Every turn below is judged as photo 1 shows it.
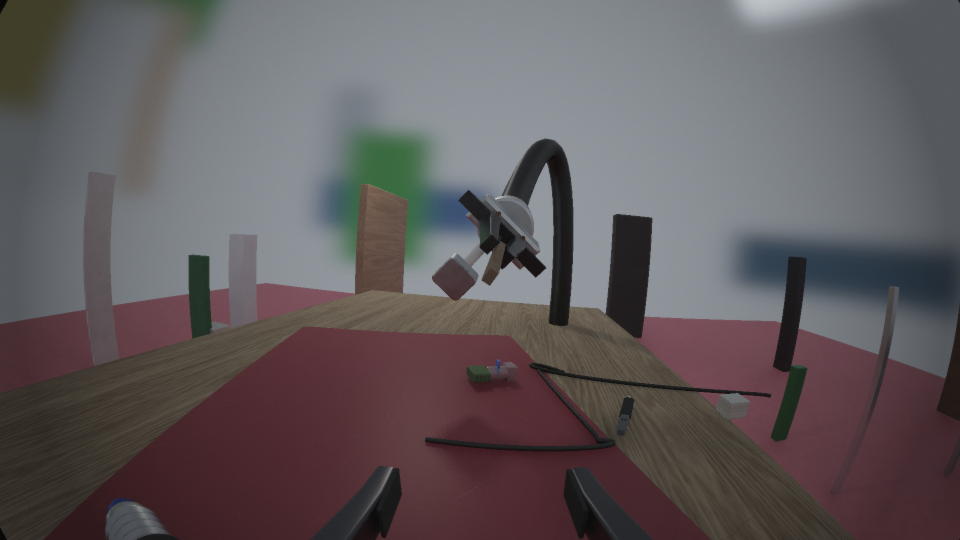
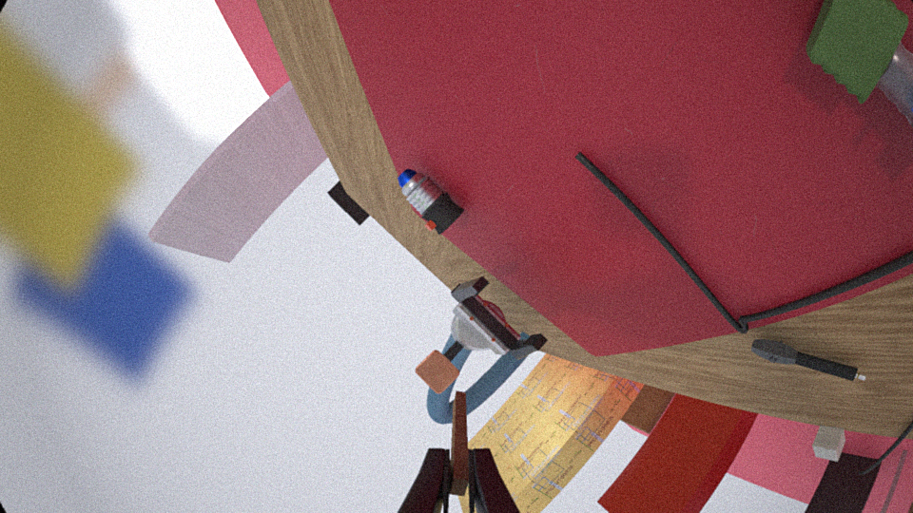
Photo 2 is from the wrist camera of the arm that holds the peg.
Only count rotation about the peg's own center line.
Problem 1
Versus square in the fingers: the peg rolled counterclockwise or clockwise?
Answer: Counterclockwise
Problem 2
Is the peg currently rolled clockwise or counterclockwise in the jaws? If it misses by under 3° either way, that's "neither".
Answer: Counterclockwise
